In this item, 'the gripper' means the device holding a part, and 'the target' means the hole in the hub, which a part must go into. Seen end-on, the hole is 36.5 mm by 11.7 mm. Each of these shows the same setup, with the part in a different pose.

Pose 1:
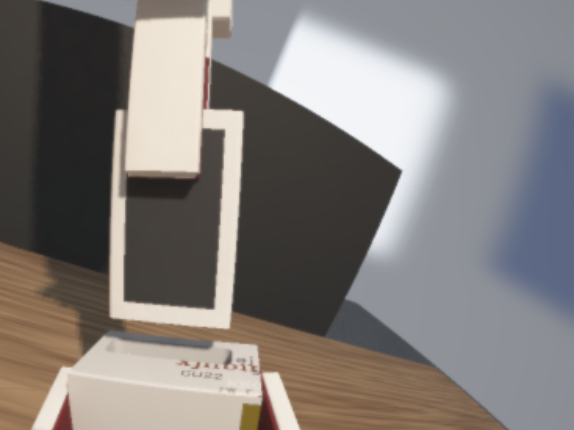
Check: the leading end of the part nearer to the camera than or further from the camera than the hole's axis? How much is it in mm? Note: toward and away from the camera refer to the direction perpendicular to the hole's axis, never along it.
0.0 mm

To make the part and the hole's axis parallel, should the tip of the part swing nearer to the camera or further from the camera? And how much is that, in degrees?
0 degrees

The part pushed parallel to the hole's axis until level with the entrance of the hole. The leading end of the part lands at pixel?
[169, 350]

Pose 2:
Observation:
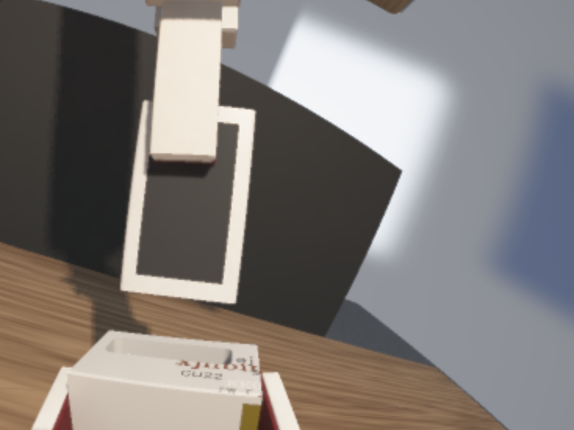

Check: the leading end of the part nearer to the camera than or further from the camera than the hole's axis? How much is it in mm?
further, 6.5 mm

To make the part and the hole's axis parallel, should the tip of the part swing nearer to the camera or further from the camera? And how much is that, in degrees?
further, 7 degrees

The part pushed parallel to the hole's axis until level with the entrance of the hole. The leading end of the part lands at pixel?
[176, 342]

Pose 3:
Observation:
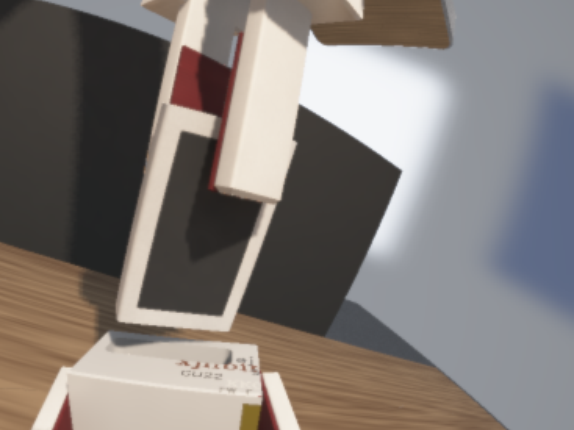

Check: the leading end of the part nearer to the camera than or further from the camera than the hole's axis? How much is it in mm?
further, 2.7 mm

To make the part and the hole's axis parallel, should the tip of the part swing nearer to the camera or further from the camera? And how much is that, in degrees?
nearer, 14 degrees

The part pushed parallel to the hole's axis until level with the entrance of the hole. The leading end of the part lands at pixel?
[172, 347]

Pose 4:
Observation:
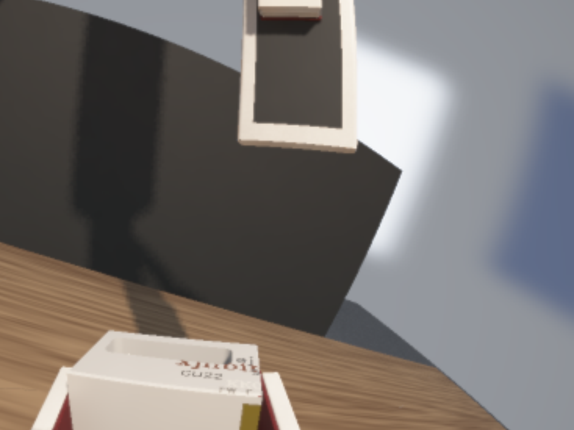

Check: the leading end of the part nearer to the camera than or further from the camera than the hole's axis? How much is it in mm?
further, 8.2 mm

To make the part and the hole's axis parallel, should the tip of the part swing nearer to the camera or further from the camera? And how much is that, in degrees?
further, 1 degree

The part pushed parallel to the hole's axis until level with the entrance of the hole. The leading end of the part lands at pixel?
[278, 349]

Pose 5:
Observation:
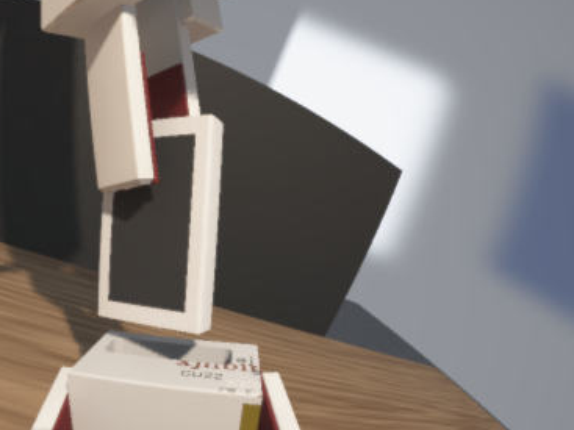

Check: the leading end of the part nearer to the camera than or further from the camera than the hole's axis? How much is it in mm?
further, 1.4 mm

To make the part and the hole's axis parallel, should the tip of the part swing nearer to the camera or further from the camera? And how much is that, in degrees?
further, 6 degrees

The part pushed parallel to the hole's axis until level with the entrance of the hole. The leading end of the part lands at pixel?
[151, 348]

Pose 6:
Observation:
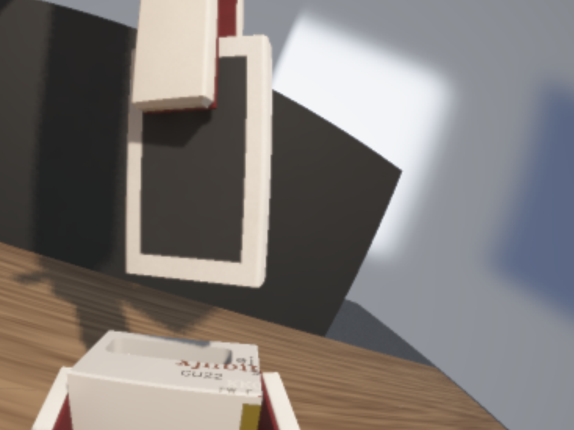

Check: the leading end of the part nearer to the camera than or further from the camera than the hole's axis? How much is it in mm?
nearer, 11.2 mm

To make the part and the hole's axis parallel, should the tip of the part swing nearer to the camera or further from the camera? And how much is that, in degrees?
0 degrees

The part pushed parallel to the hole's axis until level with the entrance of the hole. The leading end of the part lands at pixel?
[188, 368]

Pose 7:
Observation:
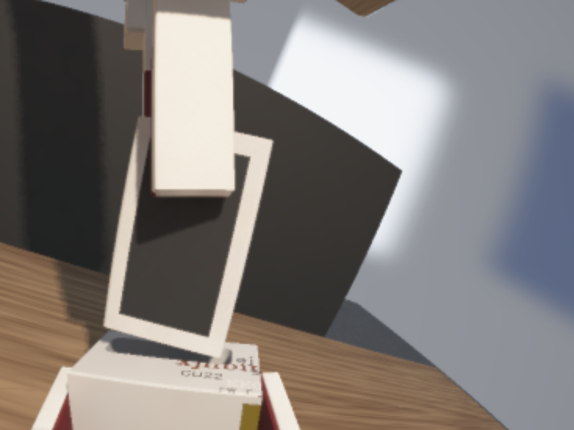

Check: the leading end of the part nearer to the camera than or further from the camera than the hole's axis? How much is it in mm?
nearer, 2.3 mm

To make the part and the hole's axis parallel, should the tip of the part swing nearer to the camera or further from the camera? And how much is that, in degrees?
nearer, 4 degrees

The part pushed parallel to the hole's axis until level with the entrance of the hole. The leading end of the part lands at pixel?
[162, 353]

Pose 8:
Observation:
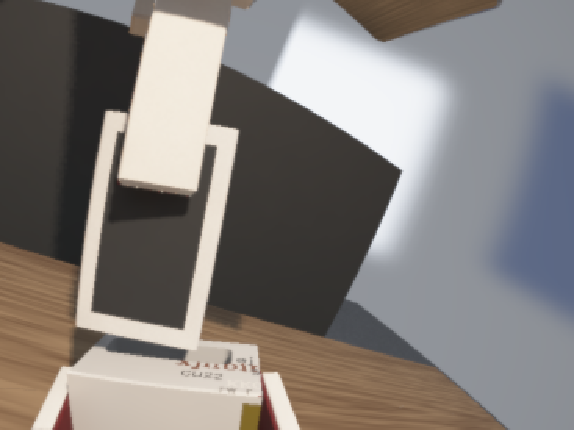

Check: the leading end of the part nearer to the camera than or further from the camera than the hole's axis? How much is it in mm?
nearer, 4.0 mm

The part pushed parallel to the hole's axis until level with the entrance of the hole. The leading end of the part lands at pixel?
[137, 355]
